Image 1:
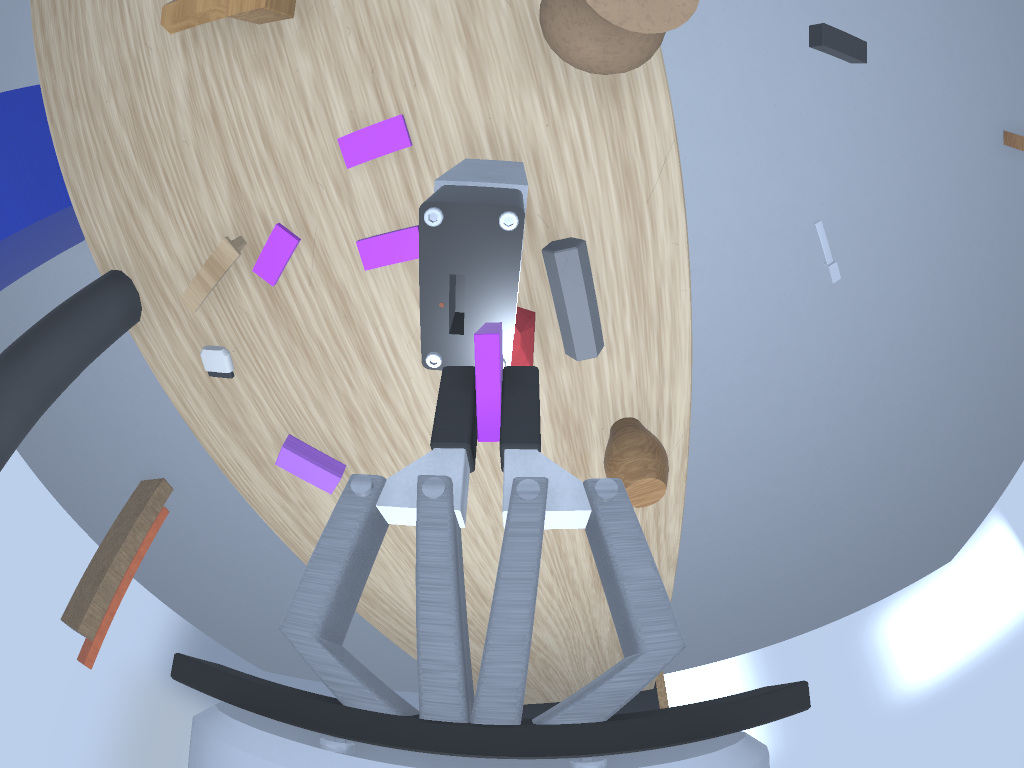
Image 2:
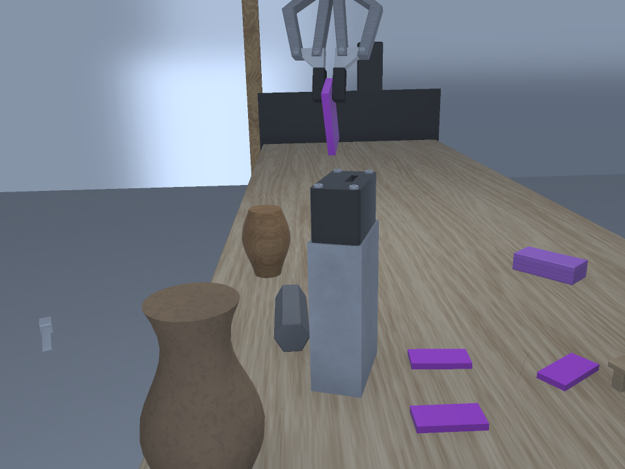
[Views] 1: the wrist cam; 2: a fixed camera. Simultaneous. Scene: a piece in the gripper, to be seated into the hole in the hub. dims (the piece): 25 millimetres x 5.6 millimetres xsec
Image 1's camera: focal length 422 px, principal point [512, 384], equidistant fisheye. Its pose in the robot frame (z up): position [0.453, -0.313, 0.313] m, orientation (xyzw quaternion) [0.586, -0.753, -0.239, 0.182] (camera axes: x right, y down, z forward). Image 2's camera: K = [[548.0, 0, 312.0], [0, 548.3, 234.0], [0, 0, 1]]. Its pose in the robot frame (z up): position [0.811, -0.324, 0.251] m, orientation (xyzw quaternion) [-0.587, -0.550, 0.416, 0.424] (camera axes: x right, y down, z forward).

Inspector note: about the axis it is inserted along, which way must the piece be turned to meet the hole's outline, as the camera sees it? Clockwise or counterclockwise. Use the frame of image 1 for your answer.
clockwise
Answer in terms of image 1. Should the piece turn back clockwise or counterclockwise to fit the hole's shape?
clockwise
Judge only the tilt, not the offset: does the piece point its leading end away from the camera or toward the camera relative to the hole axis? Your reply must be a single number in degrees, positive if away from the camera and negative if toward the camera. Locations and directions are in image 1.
+24
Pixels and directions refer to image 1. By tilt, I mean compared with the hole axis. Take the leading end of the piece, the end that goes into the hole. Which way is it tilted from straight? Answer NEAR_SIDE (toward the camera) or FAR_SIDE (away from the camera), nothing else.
FAR_SIDE
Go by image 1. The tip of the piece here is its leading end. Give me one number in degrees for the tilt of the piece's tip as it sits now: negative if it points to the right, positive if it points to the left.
-4°
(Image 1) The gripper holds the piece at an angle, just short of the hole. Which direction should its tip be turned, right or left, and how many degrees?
Left, 4 degrees
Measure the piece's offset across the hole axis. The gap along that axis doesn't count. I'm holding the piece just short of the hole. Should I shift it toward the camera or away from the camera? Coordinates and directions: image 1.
I should shift it toward the camera.
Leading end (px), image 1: [494, 358]
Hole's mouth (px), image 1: [456, 305]
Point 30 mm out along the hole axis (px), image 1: [445, 344]
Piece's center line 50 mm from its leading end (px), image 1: [488, 388]
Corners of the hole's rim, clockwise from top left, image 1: [449, 274], [465, 275], [463, 335], [448, 334]
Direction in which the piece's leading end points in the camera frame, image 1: [-0.01, -0.19, 0.98]
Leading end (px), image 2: [333, 146]
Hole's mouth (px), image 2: [351, 178]
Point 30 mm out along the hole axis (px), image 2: [351, 139]
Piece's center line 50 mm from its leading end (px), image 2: [327, 87]
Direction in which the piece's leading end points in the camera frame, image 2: [0.12, 0.76, 0.64]
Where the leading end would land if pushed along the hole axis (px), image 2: [334, 175]
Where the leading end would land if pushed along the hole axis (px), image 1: [497, 327]
